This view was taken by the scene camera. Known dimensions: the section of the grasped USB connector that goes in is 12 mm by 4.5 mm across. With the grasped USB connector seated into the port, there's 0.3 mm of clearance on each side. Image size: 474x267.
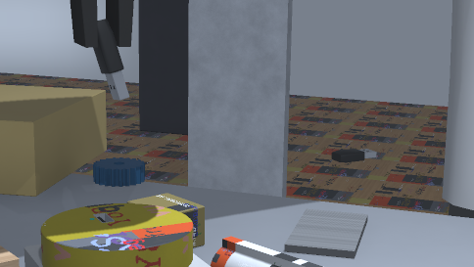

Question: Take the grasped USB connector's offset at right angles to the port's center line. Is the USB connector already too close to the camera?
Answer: No
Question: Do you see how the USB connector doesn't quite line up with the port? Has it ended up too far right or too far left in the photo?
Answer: It's ended up too far right.
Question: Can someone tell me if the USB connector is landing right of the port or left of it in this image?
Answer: It's landing right of it.
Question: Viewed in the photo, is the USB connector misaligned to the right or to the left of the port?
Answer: Right
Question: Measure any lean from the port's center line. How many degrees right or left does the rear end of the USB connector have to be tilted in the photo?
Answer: 17° right.
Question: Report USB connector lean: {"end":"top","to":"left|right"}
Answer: {"end":"top","to":"left"}
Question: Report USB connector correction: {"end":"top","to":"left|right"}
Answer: {"end":"top","to":"right"}
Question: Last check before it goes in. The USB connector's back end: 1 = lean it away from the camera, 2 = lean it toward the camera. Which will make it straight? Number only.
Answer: 2
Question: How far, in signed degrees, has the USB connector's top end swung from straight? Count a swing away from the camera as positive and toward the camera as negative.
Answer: +4°
